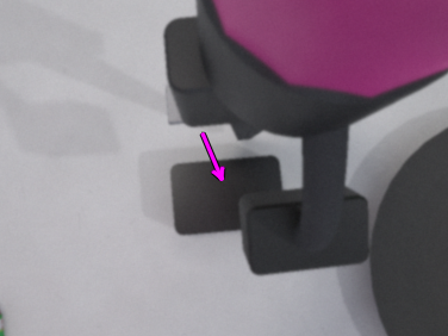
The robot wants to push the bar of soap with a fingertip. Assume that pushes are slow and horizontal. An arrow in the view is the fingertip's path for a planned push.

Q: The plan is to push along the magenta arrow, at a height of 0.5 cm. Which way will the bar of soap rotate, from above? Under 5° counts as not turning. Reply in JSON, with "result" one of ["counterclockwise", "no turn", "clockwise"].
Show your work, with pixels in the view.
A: The push goes from [202, 134] to [221, 178].
In the view, it goes mostly down.
The center of mass is at [226, 194].
The push's line passes through the center of mass.
Pushing down, through the center of mass, slides it with almost no turn.
Answer: {"result": "no turn"}
